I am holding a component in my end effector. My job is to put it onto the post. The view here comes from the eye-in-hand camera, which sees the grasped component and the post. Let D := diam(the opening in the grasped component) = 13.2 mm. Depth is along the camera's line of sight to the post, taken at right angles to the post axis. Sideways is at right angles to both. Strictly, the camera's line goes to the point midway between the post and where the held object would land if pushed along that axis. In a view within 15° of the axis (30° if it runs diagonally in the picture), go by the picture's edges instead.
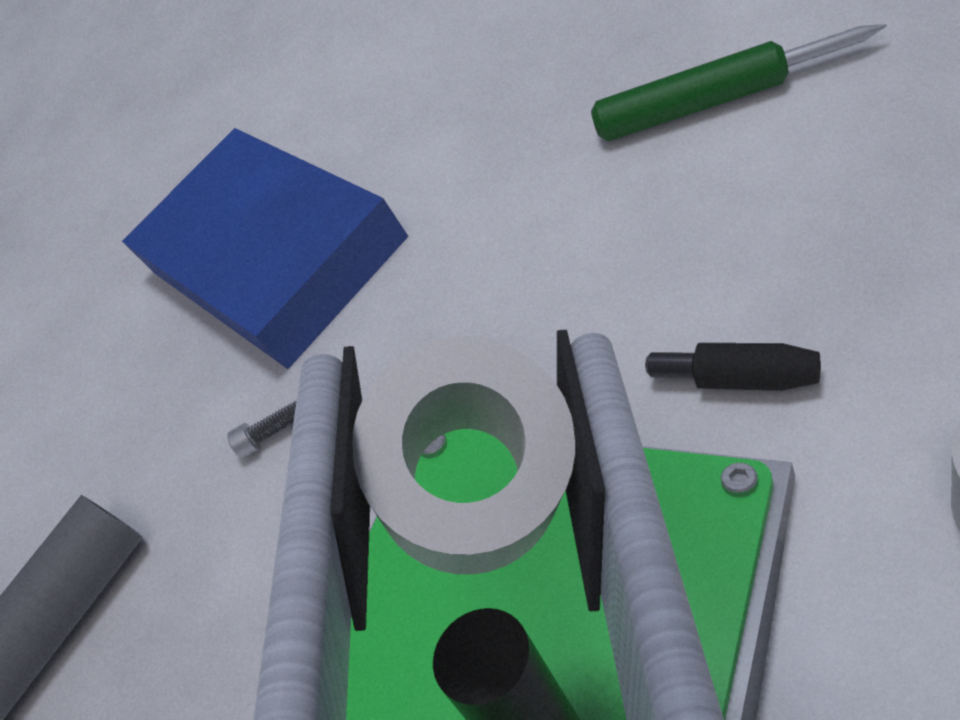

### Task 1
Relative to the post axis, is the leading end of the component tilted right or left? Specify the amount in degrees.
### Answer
left, 3°
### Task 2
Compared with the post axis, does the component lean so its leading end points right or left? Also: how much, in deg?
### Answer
left, 3°
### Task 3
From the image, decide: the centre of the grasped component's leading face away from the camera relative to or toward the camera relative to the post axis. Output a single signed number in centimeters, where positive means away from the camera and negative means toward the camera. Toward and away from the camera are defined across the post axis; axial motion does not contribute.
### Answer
1.46
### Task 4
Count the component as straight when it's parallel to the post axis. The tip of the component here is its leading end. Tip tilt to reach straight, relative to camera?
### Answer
31° toward the camera.
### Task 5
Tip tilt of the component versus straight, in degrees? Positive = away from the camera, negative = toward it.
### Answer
+31°
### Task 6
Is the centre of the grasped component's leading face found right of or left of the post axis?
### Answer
right
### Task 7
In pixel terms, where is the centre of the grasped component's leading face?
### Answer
(466, 479)
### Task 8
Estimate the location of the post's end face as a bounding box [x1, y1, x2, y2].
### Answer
[432, 608, 529, 704]
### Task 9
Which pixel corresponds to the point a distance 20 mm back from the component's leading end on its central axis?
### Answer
(463, 443)
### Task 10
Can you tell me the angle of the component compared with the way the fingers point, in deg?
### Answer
56°
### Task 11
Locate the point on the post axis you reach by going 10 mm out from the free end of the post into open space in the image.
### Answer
(453, 616)
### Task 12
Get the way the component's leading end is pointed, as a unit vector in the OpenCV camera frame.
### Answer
[0.01, 0.32, 0.95]
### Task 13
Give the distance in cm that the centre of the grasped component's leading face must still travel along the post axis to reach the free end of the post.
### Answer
1.20 cm
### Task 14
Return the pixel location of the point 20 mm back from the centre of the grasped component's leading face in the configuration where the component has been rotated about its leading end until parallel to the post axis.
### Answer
(408, 378)
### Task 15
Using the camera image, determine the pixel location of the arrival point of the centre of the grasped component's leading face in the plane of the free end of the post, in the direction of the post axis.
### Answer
(495, 530)
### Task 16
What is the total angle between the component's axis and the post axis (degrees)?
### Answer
31°
